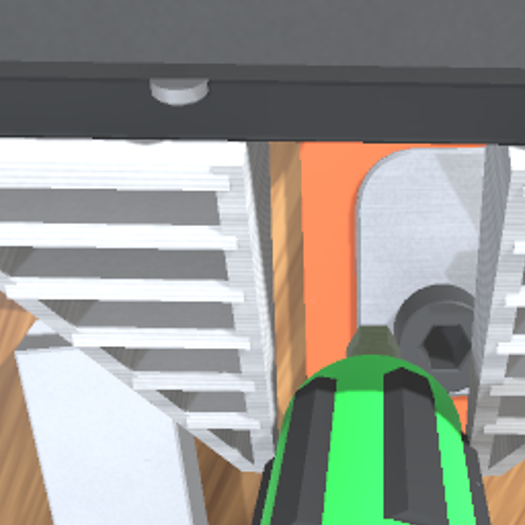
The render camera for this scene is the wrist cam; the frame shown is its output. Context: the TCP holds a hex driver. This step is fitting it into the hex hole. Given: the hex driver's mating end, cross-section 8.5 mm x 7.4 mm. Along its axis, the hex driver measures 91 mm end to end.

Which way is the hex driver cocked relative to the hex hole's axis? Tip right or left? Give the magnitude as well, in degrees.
right, 3°
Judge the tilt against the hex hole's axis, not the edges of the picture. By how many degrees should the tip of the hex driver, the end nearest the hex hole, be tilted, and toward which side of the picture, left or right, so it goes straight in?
3° to the left
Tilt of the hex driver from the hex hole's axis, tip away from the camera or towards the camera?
away
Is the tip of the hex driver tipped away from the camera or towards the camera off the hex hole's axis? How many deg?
away, 2°
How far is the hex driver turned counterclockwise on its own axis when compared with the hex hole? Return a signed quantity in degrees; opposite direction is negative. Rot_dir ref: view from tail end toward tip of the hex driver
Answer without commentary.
-1
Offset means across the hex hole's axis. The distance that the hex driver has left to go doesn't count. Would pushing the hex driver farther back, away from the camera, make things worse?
No
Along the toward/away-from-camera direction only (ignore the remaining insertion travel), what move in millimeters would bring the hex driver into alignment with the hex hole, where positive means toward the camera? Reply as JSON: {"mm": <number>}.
{"mm": -12.4}
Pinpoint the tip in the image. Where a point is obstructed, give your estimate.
(373, 346)
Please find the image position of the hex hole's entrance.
(445, 348)
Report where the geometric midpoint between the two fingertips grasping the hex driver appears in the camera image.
(371, 461)
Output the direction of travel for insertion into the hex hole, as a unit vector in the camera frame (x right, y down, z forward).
[-0.03, -0.46, 0.89]
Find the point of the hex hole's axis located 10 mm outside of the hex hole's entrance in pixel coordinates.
(451, 367)
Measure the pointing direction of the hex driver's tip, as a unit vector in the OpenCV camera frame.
[0.02, -0.44, 0.90]
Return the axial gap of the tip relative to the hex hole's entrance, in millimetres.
26.1 mm
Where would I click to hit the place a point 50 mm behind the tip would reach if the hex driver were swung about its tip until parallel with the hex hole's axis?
(391, 481)
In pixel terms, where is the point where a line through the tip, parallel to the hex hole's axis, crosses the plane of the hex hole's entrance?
(367, 299)
